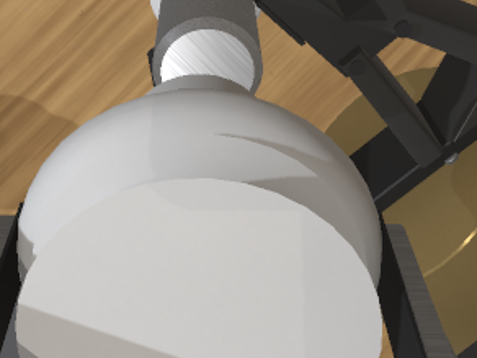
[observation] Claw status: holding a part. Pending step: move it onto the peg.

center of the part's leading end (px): (199, 140)
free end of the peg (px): (207, 72)
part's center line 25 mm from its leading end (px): (199, 212)
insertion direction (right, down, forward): [0.03, -0.33, 0.94]
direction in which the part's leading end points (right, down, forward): [0.02, -0.34, 0.94]
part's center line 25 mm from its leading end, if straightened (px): (198, 212)
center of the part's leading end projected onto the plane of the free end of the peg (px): (200, 92)

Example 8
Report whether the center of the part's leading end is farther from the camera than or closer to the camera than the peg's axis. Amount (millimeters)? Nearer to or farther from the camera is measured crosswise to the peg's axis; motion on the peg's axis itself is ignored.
4.9 mm farther

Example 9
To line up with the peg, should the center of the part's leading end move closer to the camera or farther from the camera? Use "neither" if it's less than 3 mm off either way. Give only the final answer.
closer

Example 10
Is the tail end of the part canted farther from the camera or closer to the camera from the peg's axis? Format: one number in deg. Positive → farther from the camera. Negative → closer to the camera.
+0.2
